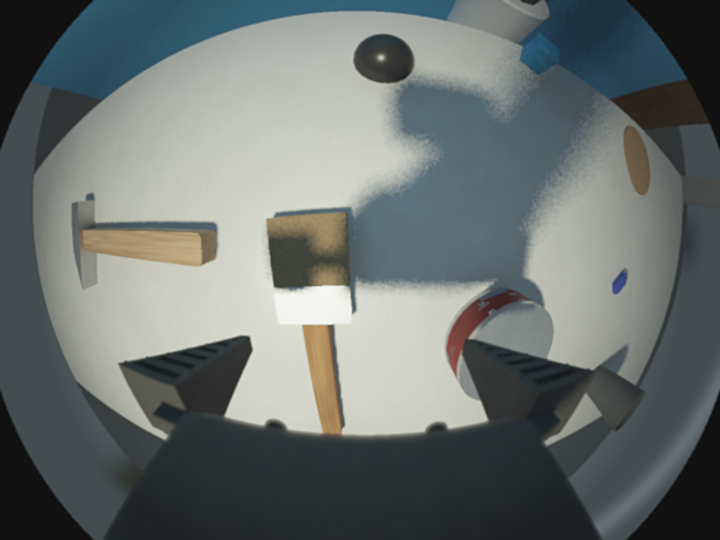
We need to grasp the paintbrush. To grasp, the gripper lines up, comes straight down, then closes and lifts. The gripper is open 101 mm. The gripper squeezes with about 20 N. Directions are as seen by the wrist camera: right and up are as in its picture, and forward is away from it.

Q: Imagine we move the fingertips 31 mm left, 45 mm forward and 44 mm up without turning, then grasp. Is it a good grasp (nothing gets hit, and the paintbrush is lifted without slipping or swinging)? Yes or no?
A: Yes
